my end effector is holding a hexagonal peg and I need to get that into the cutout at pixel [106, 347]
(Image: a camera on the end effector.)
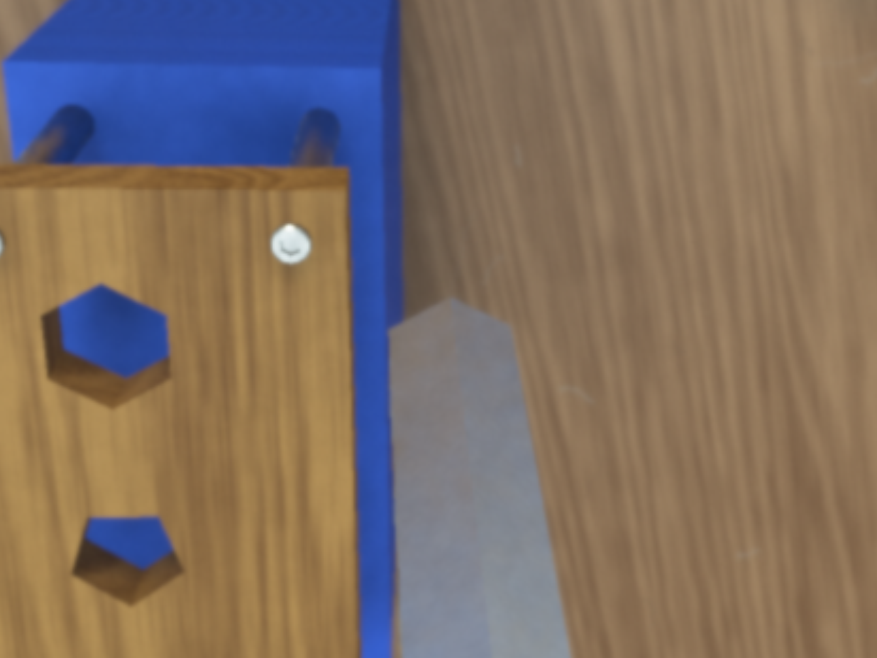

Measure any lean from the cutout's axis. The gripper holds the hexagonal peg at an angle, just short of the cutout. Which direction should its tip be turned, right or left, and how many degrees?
Right, 4 degrees
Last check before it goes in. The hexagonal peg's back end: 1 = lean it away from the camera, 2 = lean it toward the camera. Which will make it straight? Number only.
2
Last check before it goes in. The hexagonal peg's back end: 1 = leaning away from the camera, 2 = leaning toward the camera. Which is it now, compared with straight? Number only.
1
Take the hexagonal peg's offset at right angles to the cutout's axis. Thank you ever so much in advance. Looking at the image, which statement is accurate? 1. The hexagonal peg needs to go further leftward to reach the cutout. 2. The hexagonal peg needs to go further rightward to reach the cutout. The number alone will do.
1
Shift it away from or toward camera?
Away
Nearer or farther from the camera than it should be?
nearer
